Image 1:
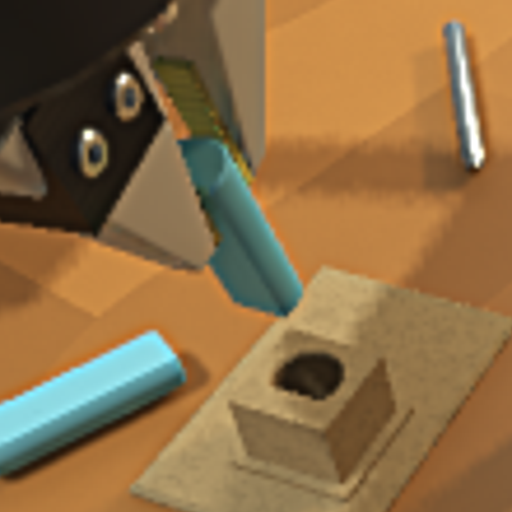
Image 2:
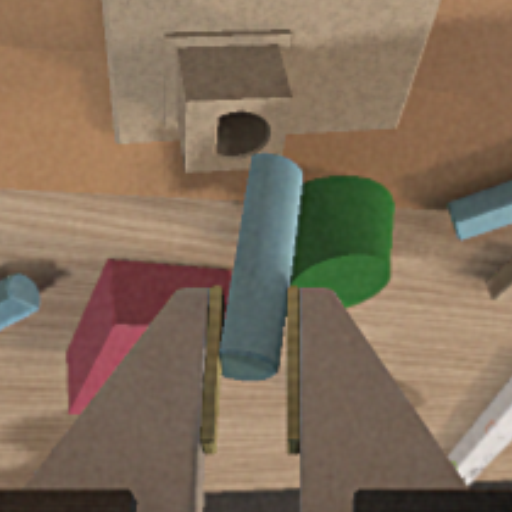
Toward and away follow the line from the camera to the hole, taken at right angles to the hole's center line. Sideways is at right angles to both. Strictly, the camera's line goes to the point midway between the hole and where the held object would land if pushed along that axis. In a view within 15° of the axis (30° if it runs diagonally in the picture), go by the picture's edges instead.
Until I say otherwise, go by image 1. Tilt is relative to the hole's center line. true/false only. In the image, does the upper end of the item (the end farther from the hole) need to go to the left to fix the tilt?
false
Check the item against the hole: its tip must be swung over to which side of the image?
Left
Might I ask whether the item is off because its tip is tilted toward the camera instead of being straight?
No
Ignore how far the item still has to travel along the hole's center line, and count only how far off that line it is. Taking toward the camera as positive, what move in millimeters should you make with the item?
6 mm
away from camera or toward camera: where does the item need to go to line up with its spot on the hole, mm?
toward camera, 6 mm
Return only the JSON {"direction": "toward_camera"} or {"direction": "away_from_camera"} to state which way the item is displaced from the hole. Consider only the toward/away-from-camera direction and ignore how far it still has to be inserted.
{"direction": "away_from_camera"}
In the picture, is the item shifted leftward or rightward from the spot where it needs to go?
It's shifted leftward.
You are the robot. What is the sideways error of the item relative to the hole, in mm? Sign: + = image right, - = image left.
-2 mm
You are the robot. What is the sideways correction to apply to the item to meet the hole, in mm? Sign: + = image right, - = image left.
+2 mm
